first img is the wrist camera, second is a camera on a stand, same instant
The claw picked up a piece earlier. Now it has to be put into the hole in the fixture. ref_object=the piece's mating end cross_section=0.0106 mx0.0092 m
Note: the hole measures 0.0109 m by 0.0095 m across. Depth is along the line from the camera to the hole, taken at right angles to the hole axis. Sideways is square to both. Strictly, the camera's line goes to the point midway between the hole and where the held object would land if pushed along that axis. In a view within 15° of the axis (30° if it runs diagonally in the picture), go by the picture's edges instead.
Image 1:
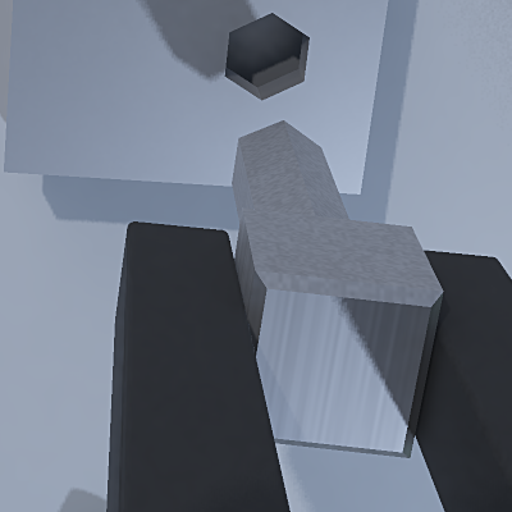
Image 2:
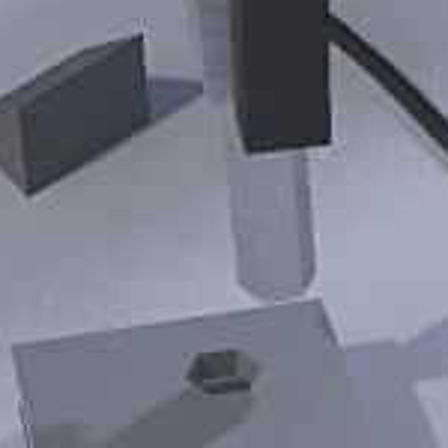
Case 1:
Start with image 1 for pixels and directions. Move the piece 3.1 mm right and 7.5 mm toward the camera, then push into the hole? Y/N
No. Swing the piece's rear end 3° away from the camera, pivoting on its leading end. Twist it 2° counterclockwise, as seen from its rear end. Then make that move, and push it straight in.
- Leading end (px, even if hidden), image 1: (275, 163)
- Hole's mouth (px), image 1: (267, 57)
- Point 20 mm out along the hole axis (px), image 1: (289, 116)
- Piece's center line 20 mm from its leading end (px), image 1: (295, 231)
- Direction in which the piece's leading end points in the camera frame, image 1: [0.02, -0.30, 0.95]
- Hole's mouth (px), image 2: (223, 371)
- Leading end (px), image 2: (277, 283)
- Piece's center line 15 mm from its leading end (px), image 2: (269, 192)
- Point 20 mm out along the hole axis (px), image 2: (216, 251)
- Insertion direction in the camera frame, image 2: [0.00, 0.74, 0.67]
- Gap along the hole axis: 13.2 mm
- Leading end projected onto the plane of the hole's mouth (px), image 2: (281, 361)
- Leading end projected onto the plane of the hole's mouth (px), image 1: (262, 121)
